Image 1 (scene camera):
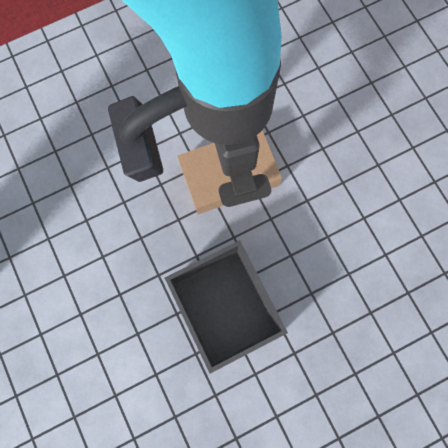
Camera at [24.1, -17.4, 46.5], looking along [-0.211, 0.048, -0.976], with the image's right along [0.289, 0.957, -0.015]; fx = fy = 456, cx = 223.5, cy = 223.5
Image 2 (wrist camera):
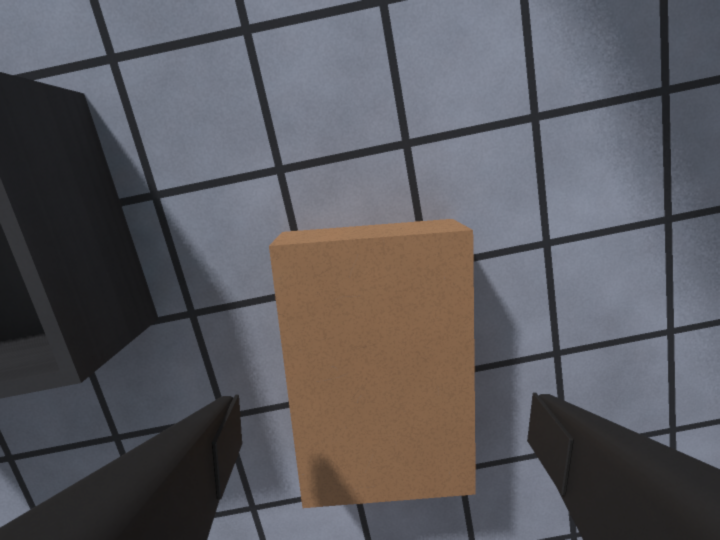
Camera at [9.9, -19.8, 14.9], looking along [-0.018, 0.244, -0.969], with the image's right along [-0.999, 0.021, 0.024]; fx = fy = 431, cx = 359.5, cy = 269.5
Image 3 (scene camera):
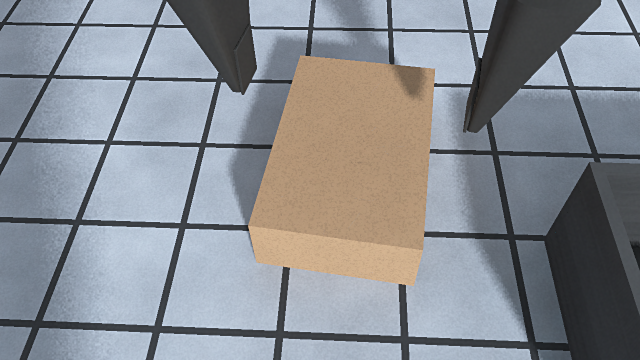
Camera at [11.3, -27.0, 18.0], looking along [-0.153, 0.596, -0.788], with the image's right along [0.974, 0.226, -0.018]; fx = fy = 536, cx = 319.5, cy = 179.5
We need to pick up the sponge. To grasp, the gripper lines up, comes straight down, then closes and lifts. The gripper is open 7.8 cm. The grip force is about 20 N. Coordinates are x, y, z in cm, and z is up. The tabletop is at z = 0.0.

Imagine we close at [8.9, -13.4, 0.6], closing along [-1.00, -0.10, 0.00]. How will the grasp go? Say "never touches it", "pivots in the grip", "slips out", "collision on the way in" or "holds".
holds
